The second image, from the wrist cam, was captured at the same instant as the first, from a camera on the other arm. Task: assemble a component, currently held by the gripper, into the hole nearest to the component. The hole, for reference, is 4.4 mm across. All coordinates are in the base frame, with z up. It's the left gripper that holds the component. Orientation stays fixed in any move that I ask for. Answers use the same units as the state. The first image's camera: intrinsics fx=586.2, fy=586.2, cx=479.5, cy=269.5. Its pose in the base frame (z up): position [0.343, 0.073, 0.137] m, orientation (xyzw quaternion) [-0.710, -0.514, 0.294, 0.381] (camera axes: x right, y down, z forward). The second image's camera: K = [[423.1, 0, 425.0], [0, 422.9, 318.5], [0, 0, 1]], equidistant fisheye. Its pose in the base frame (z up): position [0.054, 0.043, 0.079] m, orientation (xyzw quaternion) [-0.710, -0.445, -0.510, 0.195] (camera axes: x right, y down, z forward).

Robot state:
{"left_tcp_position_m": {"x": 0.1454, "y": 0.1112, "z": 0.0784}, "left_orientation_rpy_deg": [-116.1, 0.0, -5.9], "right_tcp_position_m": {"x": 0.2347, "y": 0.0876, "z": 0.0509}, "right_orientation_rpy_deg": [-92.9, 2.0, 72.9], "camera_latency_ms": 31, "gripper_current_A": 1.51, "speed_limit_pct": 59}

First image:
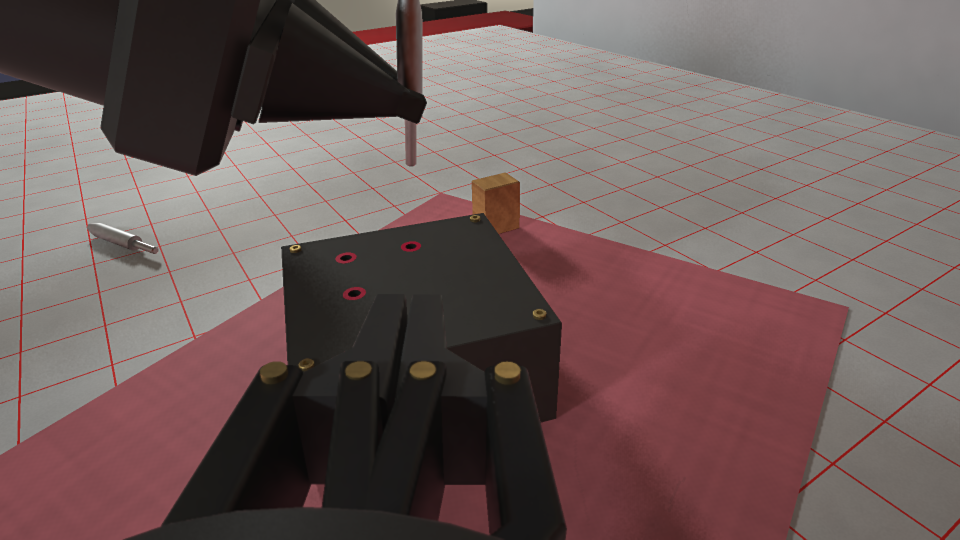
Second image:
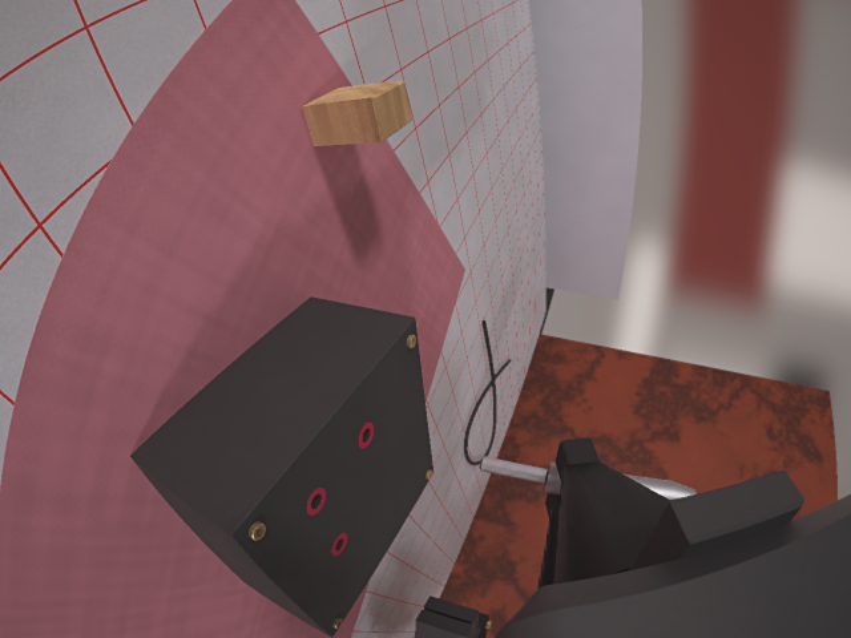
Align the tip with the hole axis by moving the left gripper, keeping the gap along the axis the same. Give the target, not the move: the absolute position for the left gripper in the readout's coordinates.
{"x": 0.1452, "y": 0.1081, "z": 0.0784}

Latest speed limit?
59%
